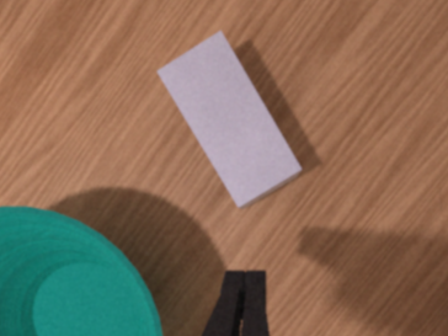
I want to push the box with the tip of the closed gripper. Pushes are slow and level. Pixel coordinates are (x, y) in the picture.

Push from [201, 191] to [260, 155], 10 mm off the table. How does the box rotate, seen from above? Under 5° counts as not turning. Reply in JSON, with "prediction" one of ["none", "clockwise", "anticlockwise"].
{"prediction": "anticlockwise"}
